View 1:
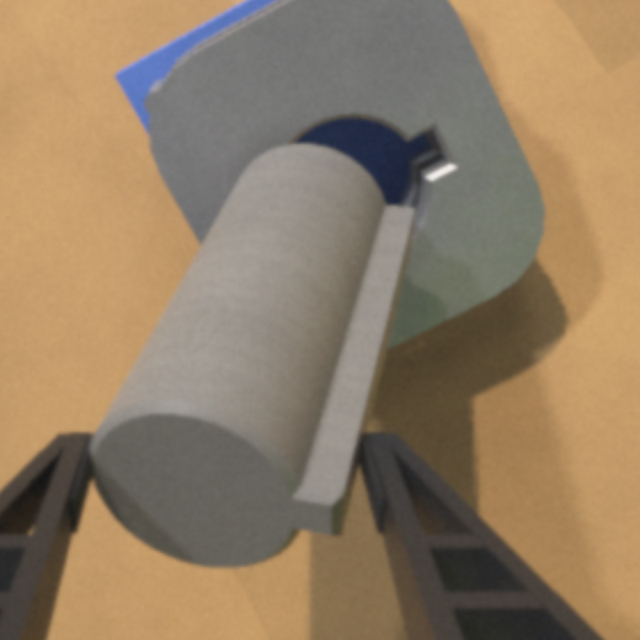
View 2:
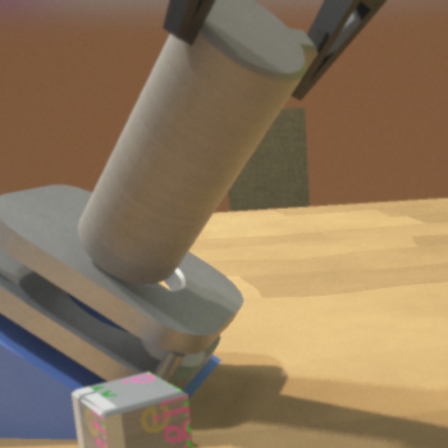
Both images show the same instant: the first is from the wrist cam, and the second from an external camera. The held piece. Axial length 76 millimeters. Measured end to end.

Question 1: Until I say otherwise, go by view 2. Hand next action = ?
Tilt the held piece's tail end 23.1 degrees farther from the camera, pivoting on its tip. Turn it 28.7 degrees counterclockwise, as seen from its tail end. Shift the held piece 4.1 mm right and 7.5 mm farther from the camera. Then slide it straight in.
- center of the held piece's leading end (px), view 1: [310, 211]
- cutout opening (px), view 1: [350, 195]
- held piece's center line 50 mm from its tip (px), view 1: [242, 372]
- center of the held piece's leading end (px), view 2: [129, 244]
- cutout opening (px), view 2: [137, 259]
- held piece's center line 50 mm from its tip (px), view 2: [202, 115]
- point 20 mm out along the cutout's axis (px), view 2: [167, 203]
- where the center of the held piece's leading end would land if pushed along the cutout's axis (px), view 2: [120, 260]
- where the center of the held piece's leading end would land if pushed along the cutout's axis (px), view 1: [308, 205]
